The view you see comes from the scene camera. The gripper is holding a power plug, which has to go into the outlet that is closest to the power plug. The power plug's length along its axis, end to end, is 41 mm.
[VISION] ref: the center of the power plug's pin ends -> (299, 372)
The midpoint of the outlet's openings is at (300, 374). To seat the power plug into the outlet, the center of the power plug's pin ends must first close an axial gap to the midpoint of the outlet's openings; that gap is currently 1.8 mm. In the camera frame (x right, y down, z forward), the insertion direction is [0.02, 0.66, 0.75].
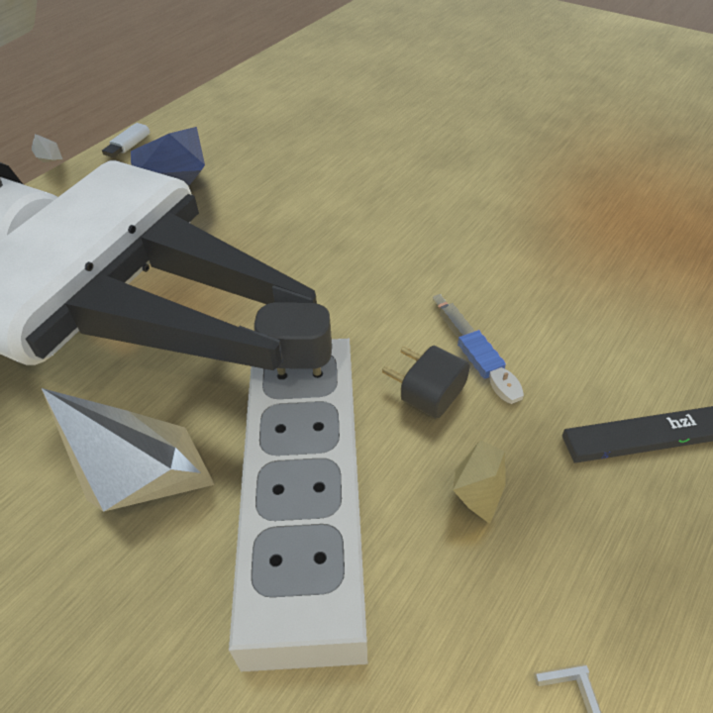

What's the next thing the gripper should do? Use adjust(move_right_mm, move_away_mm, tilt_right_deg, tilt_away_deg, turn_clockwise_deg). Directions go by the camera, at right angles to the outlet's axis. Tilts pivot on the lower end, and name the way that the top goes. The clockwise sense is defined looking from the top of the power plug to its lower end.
adjust(0.1, 0.0, 0, 0, -5)

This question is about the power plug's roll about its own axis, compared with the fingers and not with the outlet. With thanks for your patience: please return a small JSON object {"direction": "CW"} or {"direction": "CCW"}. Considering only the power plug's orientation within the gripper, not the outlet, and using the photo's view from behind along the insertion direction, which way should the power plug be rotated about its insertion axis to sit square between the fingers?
{"direction": "CW"}

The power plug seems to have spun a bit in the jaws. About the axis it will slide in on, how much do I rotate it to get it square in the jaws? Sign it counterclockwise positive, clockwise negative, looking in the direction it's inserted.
-24°

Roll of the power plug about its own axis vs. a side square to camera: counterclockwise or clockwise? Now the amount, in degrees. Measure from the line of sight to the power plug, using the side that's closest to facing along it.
12° clockwise

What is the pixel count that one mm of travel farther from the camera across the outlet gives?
1.4

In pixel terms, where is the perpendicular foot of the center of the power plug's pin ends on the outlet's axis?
(299, 372)

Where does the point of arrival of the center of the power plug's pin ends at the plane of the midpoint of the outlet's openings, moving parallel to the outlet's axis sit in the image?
(299, 374)
